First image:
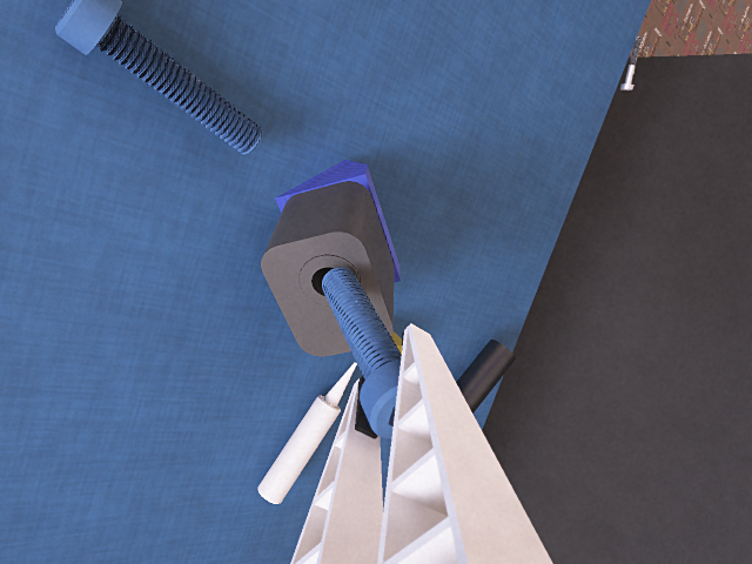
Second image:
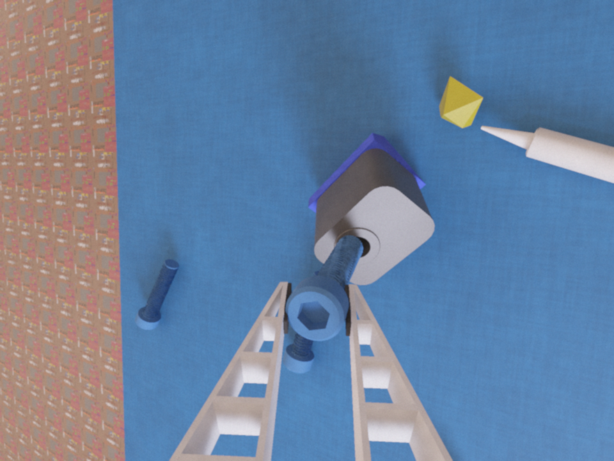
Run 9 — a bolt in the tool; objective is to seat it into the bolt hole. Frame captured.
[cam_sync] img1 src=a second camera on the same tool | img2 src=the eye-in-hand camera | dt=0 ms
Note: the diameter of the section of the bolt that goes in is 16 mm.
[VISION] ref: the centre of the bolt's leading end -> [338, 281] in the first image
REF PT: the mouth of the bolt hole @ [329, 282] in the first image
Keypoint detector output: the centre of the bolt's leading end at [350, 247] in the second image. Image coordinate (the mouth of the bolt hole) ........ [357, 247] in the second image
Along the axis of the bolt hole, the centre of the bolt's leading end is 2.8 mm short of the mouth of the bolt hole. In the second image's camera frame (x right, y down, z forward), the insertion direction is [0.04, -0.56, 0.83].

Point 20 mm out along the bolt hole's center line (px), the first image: [324, 309]
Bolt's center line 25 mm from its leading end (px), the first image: [354, 312]
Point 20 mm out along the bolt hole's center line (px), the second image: [359, 268]
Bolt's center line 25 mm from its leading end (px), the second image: [342, 262]
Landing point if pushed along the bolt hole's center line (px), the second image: [350, 244]
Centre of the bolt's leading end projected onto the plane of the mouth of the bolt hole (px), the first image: [338, 278]
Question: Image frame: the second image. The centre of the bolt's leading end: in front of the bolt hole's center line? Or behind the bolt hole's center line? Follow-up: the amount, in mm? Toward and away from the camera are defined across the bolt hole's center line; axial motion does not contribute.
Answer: 2.9 mm in front
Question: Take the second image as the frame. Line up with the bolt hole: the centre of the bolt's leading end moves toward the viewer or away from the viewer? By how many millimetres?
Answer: 2.9 mm away
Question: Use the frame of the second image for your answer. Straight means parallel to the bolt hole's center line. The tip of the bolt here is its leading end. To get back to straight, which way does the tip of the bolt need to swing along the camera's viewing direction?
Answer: Toward the camera
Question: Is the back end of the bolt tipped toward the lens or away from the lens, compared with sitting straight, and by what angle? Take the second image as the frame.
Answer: Toward the lens, 18°
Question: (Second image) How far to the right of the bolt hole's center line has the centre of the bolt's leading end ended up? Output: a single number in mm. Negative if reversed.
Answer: -4.1
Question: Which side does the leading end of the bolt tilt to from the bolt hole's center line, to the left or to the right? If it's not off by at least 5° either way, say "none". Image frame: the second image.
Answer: Right
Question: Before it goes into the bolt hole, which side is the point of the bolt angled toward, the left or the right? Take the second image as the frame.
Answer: It's angled toward the right.
